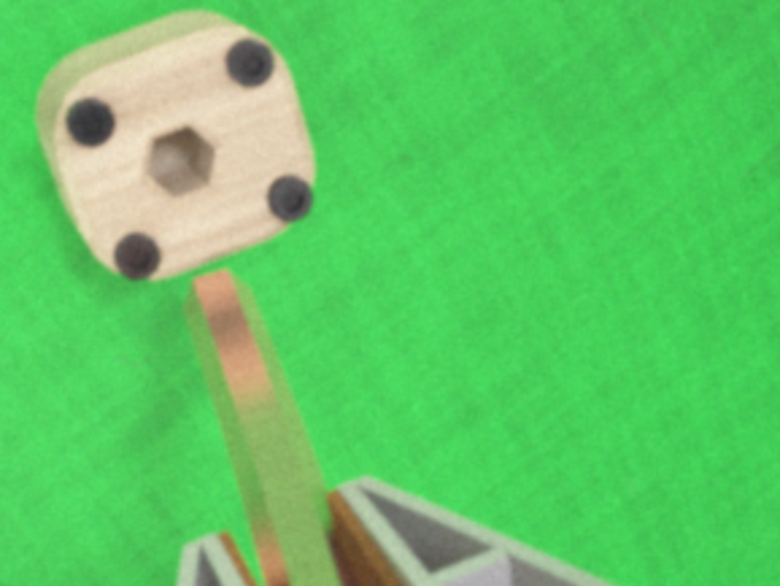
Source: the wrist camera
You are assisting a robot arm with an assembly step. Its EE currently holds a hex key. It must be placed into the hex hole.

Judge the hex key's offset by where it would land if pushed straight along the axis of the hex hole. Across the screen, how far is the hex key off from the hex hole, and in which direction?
6.1 mm to the right
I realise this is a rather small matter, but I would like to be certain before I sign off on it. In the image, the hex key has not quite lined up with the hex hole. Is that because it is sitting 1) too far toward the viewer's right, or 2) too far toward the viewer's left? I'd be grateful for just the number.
1
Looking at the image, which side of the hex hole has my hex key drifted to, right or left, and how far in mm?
Right, 6.1 mm
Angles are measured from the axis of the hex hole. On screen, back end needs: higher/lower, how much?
Higher, 11°
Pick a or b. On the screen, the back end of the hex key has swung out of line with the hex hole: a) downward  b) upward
a
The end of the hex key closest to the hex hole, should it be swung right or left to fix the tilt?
It should be swung left.
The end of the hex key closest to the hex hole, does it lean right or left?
It leans right.
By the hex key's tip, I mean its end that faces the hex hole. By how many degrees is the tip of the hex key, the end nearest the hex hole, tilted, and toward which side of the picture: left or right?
4° to the right
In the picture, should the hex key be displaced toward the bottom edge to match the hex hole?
No
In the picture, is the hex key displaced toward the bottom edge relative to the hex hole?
Yes
